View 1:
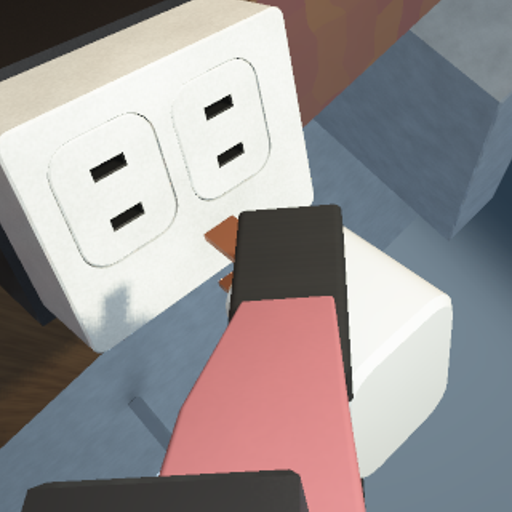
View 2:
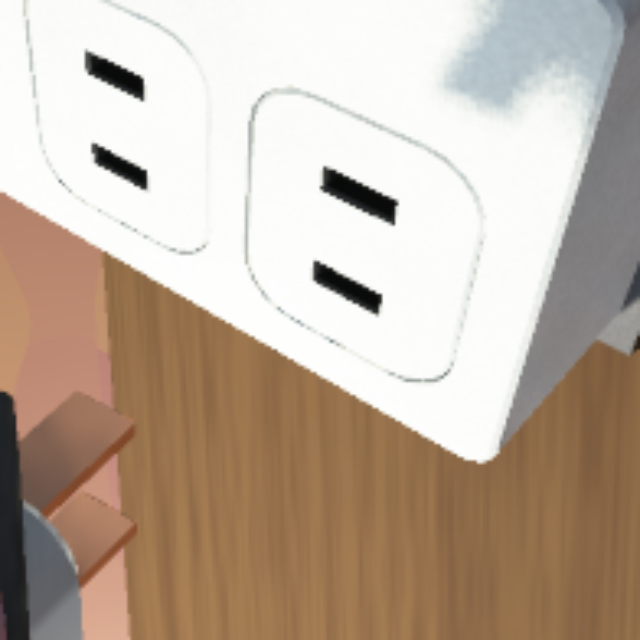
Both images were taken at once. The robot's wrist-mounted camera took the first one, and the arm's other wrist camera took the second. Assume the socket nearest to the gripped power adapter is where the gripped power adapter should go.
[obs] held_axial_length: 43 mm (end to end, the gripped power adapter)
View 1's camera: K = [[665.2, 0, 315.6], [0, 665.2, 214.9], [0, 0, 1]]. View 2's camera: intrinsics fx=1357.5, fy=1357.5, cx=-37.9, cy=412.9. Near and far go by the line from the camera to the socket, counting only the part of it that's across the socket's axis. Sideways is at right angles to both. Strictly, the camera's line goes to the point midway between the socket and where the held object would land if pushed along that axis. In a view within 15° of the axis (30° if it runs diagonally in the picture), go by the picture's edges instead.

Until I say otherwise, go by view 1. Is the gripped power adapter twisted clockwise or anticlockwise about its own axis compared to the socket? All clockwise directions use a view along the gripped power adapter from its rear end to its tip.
anticlockwise
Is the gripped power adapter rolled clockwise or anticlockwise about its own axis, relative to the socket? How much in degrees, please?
4 deg anticlockwise
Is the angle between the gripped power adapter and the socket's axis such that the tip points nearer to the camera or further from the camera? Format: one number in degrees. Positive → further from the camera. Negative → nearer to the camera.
-5
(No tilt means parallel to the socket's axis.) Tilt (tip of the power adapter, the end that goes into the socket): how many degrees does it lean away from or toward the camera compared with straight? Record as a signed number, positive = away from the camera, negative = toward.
-5°
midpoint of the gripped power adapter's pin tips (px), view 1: (224, 250)
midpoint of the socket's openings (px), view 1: (118, 192)
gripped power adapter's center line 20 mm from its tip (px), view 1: (299, 311)
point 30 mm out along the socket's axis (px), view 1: (204, 243)
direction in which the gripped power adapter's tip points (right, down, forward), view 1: [-0.69, -0.46, 0.56]
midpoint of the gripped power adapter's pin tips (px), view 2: (109, 461)
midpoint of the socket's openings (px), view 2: (352, 243)
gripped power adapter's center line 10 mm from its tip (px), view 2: (36, 531)
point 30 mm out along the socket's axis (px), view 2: (151, 441)
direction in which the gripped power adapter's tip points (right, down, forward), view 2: [0.67, -0.56, 0.48]
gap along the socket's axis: 34.2 mm
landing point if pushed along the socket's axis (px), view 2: (342, 234)
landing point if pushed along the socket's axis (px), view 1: (123, 191)
